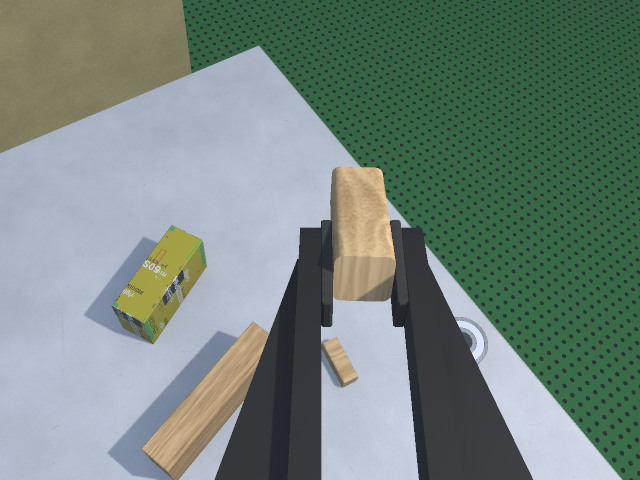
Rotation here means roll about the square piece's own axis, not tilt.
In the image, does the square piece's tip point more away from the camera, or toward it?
away

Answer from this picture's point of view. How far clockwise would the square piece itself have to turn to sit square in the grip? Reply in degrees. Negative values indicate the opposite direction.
-2
